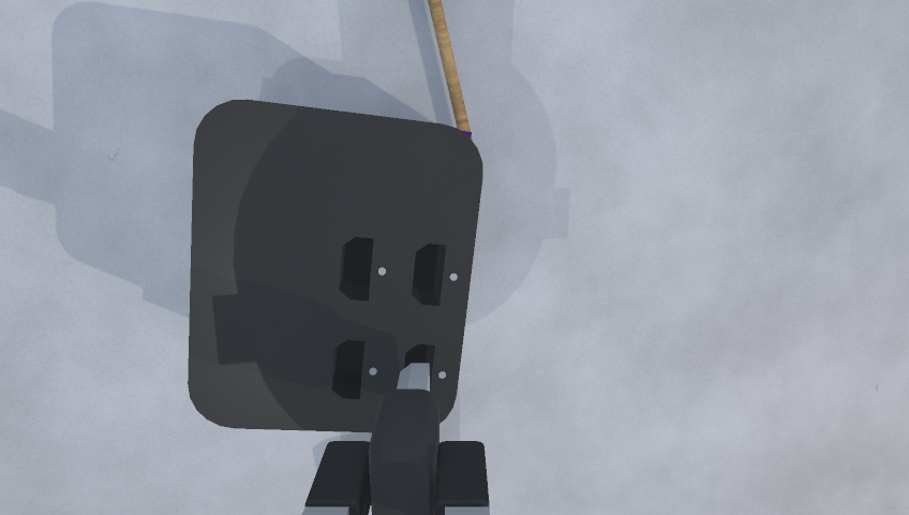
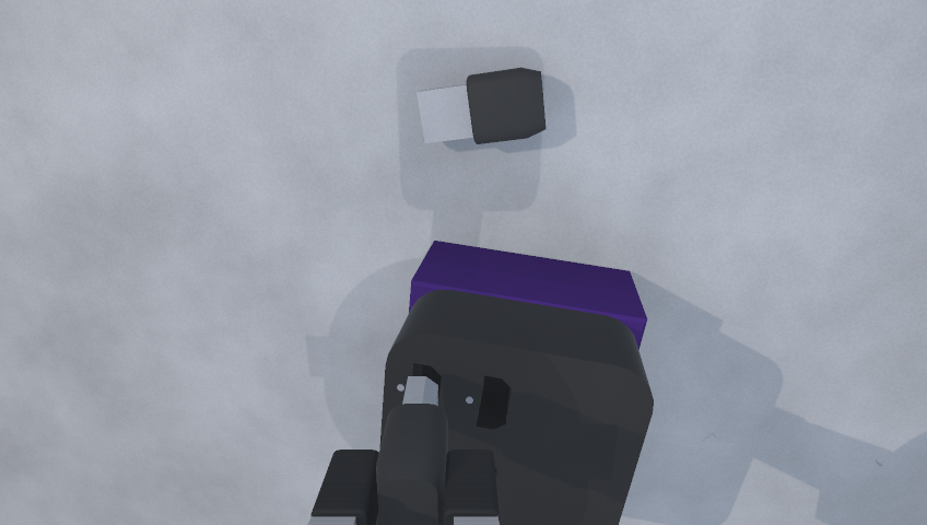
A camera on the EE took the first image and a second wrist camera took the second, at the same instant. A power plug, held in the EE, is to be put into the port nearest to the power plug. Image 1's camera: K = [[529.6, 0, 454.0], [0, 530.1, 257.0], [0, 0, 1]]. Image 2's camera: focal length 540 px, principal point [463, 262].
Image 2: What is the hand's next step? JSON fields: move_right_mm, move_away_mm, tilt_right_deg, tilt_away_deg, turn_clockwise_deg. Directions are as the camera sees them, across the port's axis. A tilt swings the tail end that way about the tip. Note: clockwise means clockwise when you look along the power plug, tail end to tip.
{"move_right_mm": -0.7, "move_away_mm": 1.8, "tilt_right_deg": -6, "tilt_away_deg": 8, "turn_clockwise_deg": 7}
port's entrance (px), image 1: [417, 373]
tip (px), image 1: [415, 390]
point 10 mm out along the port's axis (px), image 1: [420, 389]
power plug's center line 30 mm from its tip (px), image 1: [404, 468]
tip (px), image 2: [423, 404]
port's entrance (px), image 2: [425, 391]
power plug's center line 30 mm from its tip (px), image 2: [413, 484]
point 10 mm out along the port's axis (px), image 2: [417, 415]
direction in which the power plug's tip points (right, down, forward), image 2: [0.00, -0.29, 0.96]
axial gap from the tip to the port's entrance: 7.6 mm
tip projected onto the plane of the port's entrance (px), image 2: [429, 387]
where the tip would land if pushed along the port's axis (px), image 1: [413, 378]
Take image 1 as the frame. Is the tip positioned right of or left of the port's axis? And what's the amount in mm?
left, 1.4 mm
